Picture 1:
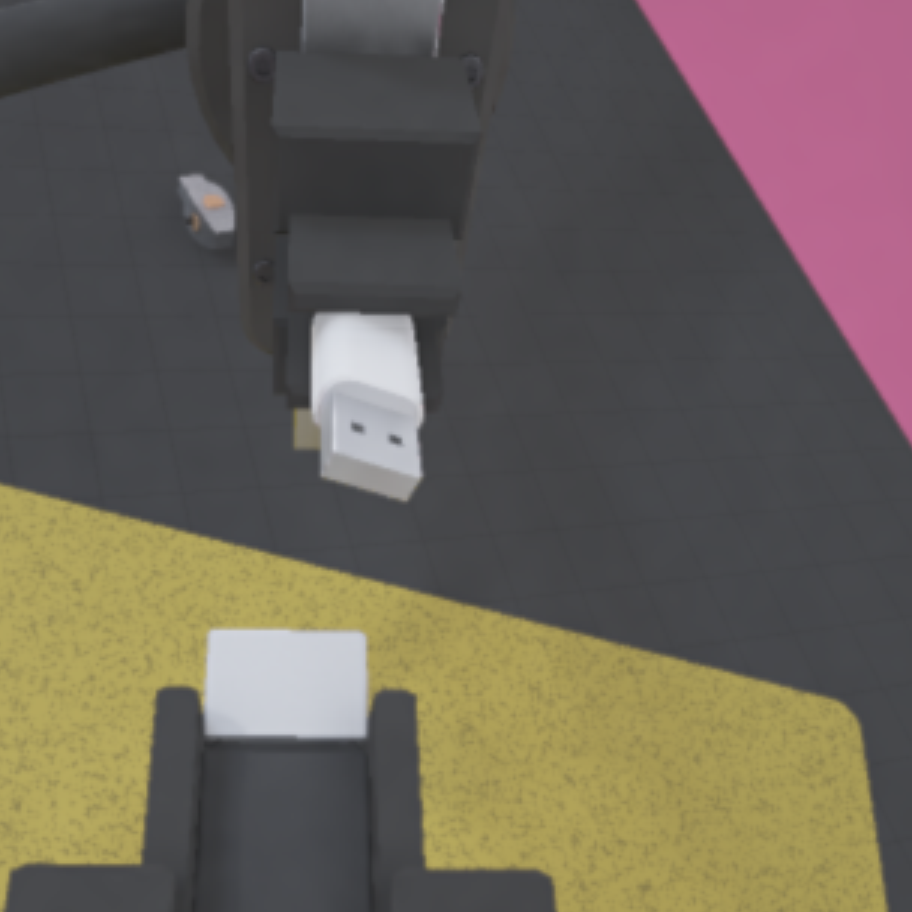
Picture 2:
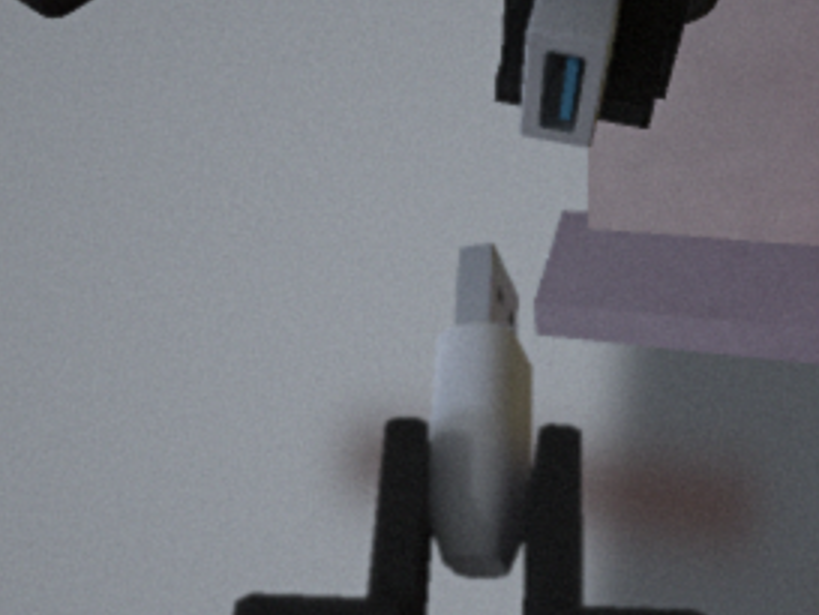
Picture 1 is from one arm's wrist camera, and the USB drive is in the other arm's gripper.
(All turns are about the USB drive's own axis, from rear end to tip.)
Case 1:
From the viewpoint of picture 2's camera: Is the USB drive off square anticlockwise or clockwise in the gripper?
anticlockwise

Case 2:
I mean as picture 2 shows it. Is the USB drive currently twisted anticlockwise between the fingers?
yes
